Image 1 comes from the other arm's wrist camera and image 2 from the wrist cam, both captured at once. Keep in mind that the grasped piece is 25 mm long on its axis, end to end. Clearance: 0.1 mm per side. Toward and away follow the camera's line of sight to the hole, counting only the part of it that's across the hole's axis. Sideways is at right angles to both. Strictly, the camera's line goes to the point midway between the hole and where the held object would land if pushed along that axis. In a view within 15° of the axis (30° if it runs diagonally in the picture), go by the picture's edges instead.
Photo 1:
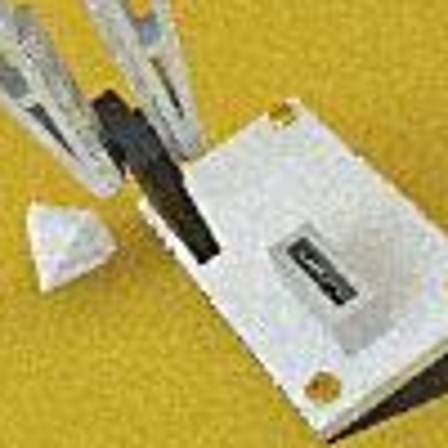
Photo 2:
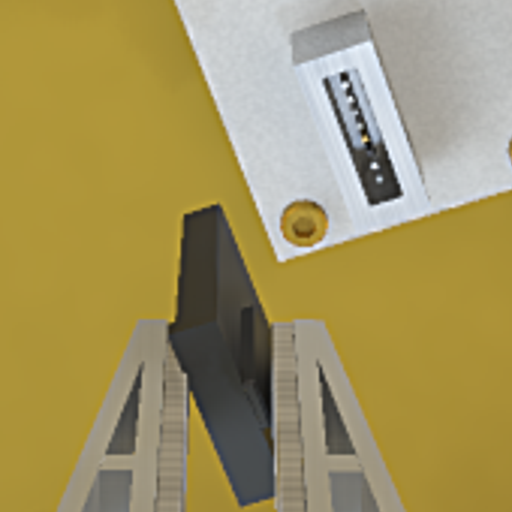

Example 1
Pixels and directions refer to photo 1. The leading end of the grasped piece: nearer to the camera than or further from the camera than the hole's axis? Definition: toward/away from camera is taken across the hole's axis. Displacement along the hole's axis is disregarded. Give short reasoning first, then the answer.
Photo 1: leading end at [186, 229], hole at [320, 271]
Photo 2: leading end at [230, 279], hole at [363, 138]
Let g be the gap along the axis, d the offset away from photo 1's camera, and s the offset to the right in photo 1
s ≈ -17.3 mm
In photo 1 it looks 16.0 mm out along the axis: 0.66 g + 0.75 d + 0.05 s = 16.0
In photo 2 it looks 12.9 mm out along the axis: 0.45 g - 0.89 d + 0.01 s = 12.9
Solving: g = 26.8 mm, d = -1.1 mm
=> Nearer

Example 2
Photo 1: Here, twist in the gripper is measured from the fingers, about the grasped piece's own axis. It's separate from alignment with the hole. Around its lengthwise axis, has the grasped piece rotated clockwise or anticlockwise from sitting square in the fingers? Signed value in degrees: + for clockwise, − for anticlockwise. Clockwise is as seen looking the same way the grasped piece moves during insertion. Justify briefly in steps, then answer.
Across its leading end, its midline runs from [175, 236] to [197, 221]
Square in the fingers, that would run from [174, 233] to [199, 224]
So it's rolled about 20° anticlockwise
=> -20

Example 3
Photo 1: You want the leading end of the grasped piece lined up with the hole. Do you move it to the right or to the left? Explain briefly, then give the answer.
Leading end at [186, 229], hole at [320, 271]
Gap along the axis ≈ 26.9 mm
Pushed straight in, it lands at [240, 319]
Its miss has a component of 93.7 px to the left
Scale that way ≈ 5.41 px/mm
Offset = 93.7 / 5.41 = 17.3 mm
=> Right

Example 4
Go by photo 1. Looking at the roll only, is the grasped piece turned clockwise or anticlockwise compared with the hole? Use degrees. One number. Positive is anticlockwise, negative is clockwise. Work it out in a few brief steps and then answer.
Across its leading end, its midline runs from [175, 236] to [197, 221]
Matched to the hole, that would run from [175, 236] to [197, 221]
So it's rolled about 0°
=> 0

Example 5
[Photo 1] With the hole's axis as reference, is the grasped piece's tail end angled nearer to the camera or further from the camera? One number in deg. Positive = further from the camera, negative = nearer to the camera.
+1

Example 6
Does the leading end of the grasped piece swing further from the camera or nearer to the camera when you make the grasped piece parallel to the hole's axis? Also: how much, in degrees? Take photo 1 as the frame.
Further, 1°

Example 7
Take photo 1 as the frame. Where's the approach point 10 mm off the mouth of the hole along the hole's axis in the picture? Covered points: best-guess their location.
[305, 237]

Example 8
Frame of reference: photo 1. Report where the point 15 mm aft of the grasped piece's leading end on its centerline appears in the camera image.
[151, 169]

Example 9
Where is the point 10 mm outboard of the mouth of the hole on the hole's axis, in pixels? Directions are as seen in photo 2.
[370, 175]

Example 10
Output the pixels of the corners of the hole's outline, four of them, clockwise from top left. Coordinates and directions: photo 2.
[321, 78], [357, 66], [404, 196], [369, 207]

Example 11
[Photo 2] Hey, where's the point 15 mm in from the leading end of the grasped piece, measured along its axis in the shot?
[229, 357]

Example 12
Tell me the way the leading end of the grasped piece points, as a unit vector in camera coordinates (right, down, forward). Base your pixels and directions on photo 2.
[0.02, -0.30, 0.95]

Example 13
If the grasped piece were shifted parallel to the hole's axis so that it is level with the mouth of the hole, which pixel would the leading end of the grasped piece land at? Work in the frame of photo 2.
[230, 167]
